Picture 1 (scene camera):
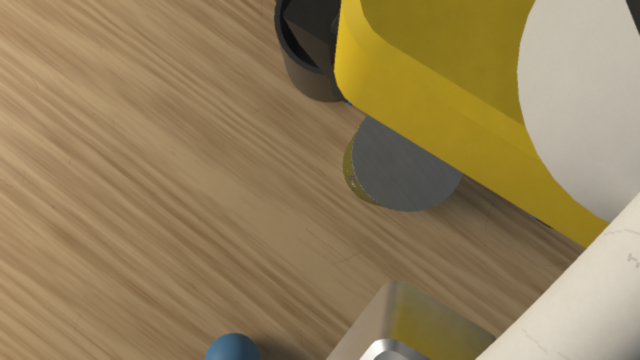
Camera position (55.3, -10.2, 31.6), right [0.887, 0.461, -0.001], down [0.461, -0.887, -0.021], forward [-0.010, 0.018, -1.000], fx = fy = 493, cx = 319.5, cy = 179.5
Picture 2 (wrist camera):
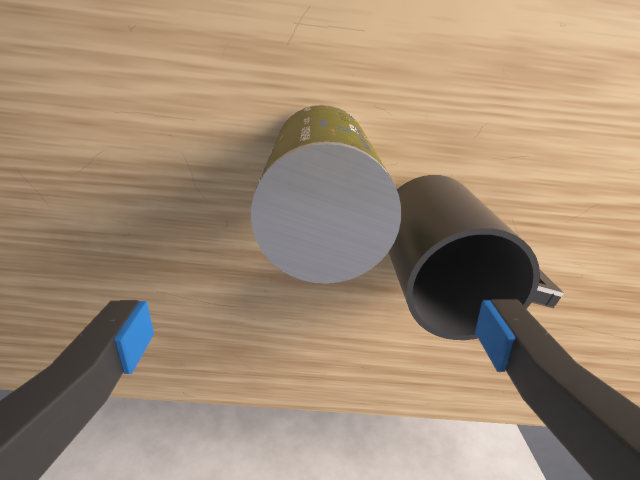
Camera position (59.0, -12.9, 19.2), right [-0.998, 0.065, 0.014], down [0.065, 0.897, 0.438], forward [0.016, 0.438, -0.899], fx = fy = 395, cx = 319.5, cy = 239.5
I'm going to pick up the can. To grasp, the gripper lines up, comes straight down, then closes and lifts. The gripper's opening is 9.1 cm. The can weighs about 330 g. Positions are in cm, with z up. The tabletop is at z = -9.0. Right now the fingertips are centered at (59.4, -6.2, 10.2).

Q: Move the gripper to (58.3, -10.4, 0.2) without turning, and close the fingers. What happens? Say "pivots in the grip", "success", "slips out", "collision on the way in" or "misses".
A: misses

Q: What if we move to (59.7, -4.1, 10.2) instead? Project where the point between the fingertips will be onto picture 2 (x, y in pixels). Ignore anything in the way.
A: (311, 374)

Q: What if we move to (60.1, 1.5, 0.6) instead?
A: (312, 322)

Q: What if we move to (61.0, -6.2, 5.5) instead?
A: (273, 243)

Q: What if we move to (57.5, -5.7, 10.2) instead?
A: (383, 327)

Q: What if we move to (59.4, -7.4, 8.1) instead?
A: (312, 242)

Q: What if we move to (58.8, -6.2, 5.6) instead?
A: (331, 242)
